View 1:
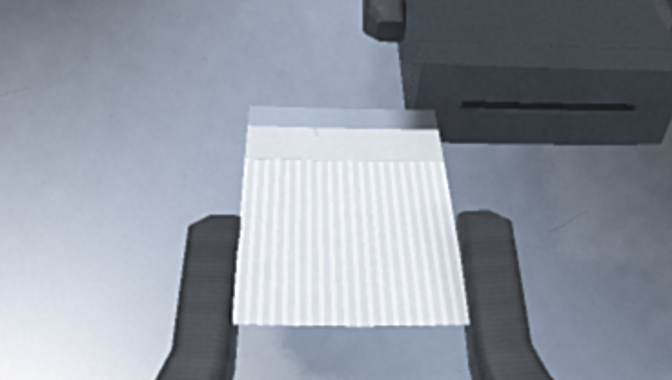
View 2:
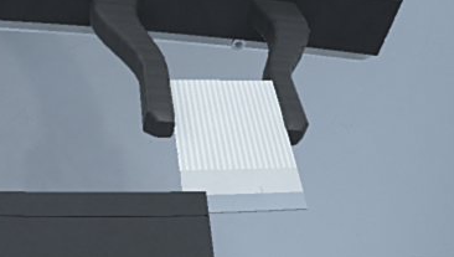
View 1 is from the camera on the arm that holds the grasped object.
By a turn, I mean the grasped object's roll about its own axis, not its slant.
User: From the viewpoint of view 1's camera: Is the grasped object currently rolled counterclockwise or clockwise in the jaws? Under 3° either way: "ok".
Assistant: Clockwise
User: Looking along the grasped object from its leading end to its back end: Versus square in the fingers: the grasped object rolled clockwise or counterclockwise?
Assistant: Counterclockwise
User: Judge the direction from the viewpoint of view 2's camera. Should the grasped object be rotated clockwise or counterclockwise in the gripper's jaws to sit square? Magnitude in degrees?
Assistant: 4° clockwise
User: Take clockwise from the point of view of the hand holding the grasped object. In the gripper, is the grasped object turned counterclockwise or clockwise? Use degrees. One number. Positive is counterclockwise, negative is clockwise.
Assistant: -4
